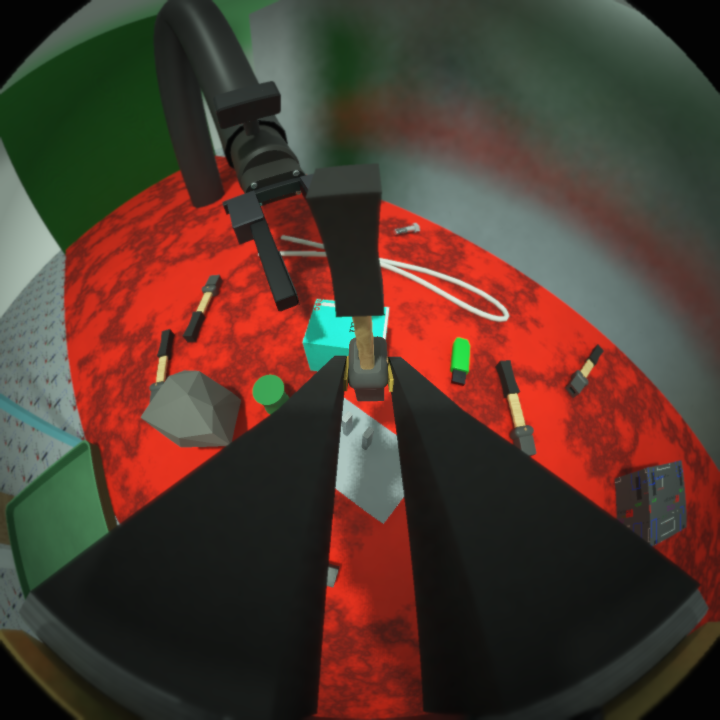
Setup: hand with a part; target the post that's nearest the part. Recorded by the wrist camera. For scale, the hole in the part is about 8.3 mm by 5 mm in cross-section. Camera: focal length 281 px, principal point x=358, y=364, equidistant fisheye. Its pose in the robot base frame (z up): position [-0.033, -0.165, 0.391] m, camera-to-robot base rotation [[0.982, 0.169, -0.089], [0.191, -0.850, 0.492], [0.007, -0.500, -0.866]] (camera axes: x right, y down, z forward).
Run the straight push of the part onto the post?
No. Tilt the part's back end 5 degrees right and 4 degrees away from the camera, pivoting on its bottom. Turn it 37 degrees clockwise, as seen from its back end. Shift the part 1.8 mm right and 1.2 mm towards the camera. Then push it straight on.
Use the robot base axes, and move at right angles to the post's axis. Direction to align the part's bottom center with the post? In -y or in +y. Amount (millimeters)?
-y, 1.1 mm
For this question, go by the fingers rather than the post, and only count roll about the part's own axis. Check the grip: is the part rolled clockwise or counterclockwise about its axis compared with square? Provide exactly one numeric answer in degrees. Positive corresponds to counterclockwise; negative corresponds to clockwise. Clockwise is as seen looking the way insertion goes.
0
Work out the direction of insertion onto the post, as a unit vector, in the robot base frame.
[0.00, 0.00, -1.00]
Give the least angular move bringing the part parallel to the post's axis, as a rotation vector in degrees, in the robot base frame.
[-4, 5, 0]
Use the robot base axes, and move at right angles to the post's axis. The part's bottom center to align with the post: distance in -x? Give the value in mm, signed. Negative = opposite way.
-1.9
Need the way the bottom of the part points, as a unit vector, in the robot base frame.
[0.08, 0.07, -0.99]
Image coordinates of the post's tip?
x=368, y=432
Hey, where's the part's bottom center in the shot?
x=370, y=385
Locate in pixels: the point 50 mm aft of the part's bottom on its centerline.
x=362, y=312
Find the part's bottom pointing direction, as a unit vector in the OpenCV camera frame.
[0.08, 0.45, 0.89]
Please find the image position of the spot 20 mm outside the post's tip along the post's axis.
x=369, y=422
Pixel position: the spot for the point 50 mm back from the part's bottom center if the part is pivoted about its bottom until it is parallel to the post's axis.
x=378, y=304
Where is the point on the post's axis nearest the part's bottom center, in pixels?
x=374, y=388
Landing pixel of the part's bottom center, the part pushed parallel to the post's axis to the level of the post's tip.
x=365, y=430
